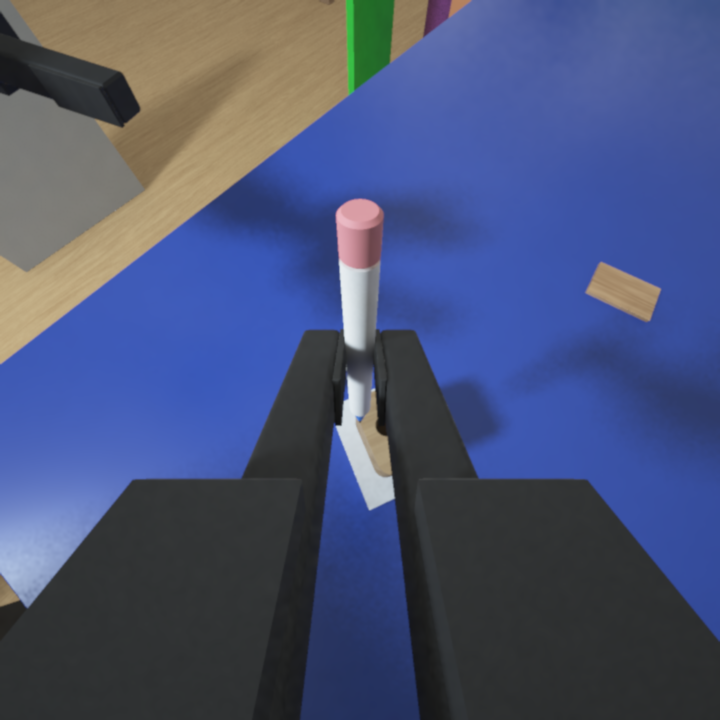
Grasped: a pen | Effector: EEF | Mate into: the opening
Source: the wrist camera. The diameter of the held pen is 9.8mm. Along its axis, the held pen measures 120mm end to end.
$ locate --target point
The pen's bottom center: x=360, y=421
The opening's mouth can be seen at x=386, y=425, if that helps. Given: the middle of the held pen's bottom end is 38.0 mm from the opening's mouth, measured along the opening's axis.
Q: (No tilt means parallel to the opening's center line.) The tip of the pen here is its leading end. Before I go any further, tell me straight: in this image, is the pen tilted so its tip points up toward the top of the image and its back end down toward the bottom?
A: No

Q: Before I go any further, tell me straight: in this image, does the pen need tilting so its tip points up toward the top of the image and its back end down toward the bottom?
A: Yes

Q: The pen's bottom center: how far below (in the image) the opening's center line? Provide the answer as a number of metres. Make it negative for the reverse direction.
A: 0.0054

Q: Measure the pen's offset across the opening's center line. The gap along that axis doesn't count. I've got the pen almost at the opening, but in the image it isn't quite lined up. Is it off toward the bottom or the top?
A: bottom

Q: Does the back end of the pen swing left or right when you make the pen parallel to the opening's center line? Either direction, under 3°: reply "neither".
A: neither
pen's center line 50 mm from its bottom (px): x=360, y=376
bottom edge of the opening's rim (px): x=386, y=436
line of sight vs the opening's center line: 11.8°
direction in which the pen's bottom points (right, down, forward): [0.00, 0.53, 0.85]
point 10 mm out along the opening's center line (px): x=387, y=422
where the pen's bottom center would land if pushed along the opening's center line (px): x=359, y=433
